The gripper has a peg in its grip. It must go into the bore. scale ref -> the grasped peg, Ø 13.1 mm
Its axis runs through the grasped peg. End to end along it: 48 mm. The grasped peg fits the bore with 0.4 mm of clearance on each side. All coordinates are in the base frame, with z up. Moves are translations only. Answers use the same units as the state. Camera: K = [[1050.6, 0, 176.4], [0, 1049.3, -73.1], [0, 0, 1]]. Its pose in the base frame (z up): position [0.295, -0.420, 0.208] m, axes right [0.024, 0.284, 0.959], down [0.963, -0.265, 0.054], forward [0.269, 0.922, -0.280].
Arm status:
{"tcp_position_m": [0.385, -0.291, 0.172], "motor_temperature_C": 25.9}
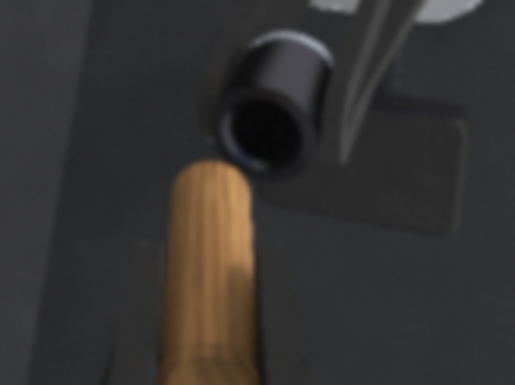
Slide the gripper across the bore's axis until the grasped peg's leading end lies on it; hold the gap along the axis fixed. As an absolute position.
[0.387, -0.291, 0.175]
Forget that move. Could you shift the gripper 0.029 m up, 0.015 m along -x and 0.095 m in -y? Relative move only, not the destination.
[-0.015, -0.095, 0.029]
